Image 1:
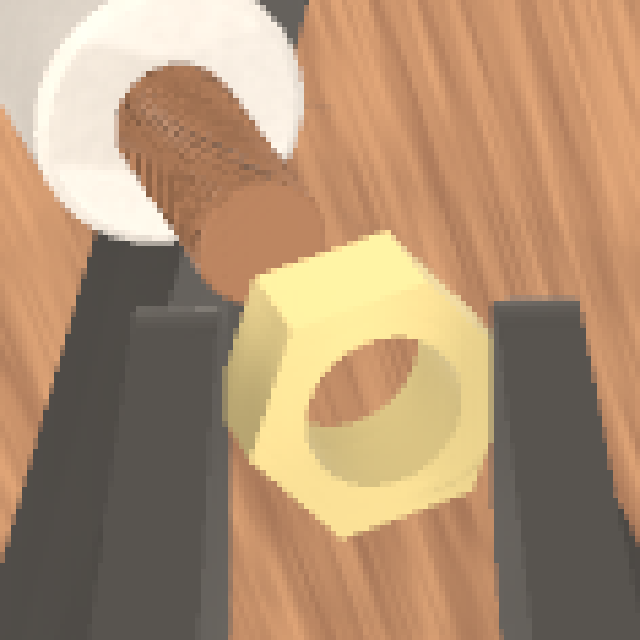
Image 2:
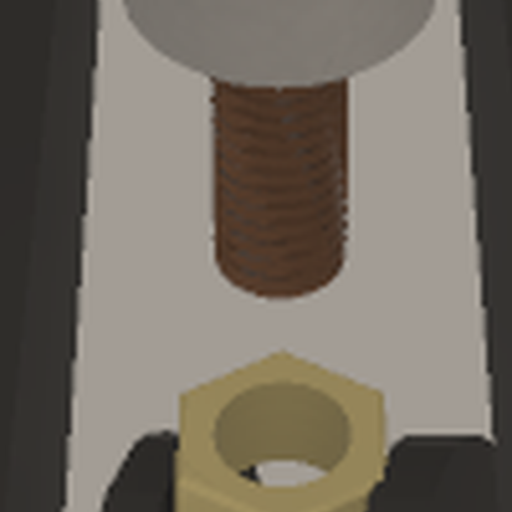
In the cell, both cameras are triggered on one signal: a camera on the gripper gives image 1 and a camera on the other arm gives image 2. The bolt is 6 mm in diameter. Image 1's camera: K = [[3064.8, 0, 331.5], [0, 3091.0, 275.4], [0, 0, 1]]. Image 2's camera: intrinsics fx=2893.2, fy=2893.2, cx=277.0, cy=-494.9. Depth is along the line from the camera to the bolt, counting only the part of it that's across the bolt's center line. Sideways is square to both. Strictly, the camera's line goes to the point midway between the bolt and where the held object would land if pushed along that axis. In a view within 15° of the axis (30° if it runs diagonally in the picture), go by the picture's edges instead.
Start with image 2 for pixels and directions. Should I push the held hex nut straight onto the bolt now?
Yes. It's lined up and straight, so guide it straight on.

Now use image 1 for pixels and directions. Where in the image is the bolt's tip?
[263, 245]

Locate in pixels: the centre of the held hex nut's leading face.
[342, 354]

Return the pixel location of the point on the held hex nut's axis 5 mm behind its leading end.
[383, 411]

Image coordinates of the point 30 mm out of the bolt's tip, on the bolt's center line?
[515, 602]

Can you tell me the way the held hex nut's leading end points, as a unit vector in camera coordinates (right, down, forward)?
[-0.31, -0.42, 0.85]

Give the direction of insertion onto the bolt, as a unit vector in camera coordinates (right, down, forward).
[-0.31, -0.42, 0.85]

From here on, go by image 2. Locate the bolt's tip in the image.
[280, 255]

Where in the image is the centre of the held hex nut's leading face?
[282, 433]

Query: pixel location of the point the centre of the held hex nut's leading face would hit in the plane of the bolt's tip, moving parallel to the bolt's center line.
[281, 253]

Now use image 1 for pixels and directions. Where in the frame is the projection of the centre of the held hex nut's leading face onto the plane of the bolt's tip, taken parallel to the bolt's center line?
[263, 241]
